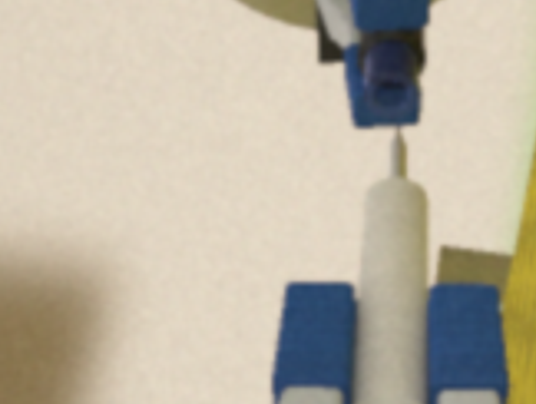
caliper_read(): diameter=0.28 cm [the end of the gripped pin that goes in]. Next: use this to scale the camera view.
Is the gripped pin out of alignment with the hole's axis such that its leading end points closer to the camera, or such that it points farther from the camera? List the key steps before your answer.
If it were straight, the gripped pin would be seen about 35° from end-on
It's seen about 42° from end-on
Its back end leans 42 - 35 = 7° farther from the camera, so its leading end points closer to the camera
So: closer
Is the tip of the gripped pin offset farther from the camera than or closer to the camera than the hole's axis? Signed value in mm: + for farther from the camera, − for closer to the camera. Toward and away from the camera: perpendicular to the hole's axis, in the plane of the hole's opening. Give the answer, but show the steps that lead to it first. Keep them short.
Leading end at (398, 128), hole at (391, 95)
Gap along the axis ≈ 9.2 mm
Pushed straight in, it lands at (398, 96)
Its miss has a component of 0.2 px farther from the camera
Scale that way ≈ 5.3 px/mm
Offset = 0.2 / 5.3 = 0.0 mm
So: 0.0
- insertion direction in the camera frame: [0.00, -0.66, 0.75]
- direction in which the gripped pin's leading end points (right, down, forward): [0.02, -0.75, 0.66]
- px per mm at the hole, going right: 6.2
